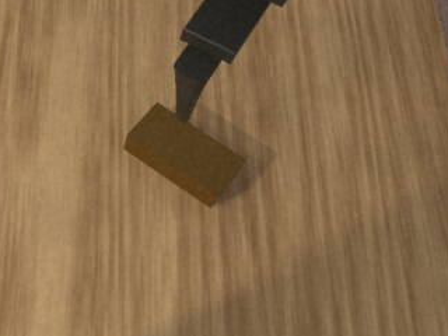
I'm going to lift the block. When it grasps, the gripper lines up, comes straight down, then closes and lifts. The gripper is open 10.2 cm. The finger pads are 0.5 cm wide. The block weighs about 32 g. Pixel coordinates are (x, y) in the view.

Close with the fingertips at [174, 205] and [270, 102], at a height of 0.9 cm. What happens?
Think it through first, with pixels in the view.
Way in: clear.
The fingers overlap it by 0.8 cm from their tips.
Width at the pads: 3.3 cm
Once gripped, the pads press on it about 15° from head-on.
Weight: about 32 g
Center of mass: [183, 154], 1.8 cm horizontally from the middle of where it's gripped
The pads can hold that.
Answer: It's held firmly, and lifts cleanly.
